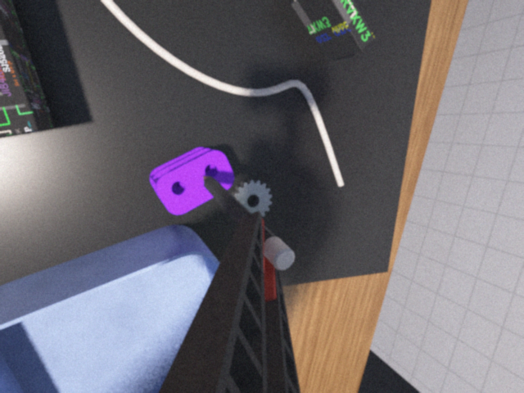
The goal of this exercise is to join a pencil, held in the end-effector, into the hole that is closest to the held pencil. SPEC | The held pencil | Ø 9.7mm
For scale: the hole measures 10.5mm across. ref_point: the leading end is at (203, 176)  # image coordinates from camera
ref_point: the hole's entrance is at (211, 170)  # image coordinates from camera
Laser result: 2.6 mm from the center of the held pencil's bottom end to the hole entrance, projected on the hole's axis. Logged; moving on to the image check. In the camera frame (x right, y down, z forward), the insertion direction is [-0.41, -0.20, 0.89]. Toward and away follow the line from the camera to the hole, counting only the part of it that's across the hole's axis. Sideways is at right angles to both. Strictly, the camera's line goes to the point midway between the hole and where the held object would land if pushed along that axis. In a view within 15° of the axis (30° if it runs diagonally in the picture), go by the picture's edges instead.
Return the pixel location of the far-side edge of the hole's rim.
(217, 173)
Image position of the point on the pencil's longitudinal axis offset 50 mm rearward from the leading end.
(223, 197)
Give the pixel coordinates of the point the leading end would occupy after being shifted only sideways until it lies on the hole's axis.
(212, 171)
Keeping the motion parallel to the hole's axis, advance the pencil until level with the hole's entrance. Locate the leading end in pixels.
(202, 175)
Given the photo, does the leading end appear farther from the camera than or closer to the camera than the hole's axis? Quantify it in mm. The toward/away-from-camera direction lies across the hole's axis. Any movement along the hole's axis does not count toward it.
closer, 4.7 mm
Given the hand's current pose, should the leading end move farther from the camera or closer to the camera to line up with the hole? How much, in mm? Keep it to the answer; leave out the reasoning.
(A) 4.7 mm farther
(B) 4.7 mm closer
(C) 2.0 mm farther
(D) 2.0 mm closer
A
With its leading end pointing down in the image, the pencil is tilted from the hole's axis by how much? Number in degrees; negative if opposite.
-6
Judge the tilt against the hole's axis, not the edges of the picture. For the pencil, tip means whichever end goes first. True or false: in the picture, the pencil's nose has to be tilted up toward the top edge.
False
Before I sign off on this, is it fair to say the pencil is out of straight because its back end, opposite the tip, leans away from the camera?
Yes
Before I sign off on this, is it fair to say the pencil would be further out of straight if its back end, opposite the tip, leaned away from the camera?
Yes
